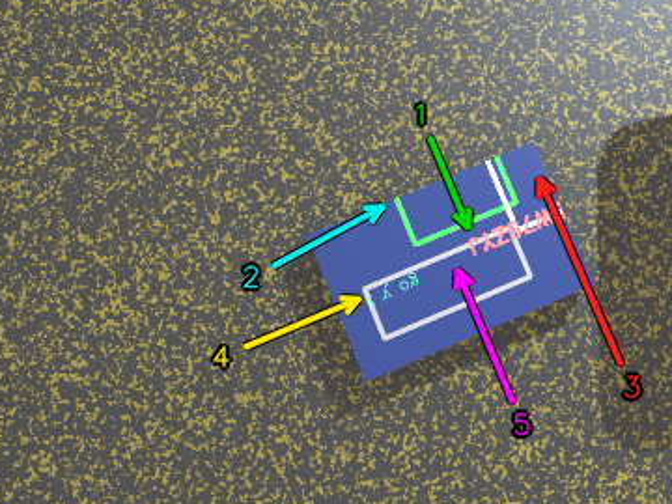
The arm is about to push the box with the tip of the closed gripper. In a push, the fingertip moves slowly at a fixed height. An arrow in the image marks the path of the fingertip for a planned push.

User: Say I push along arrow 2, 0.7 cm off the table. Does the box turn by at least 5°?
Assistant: Yes.
